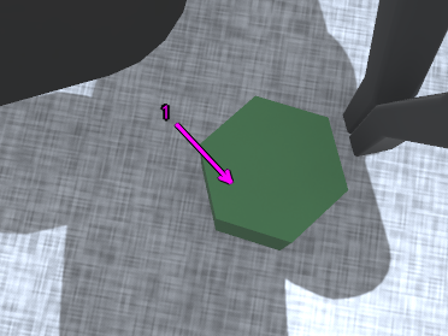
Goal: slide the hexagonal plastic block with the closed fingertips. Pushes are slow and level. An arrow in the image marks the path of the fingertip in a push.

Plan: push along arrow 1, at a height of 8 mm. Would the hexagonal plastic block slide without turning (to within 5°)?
No
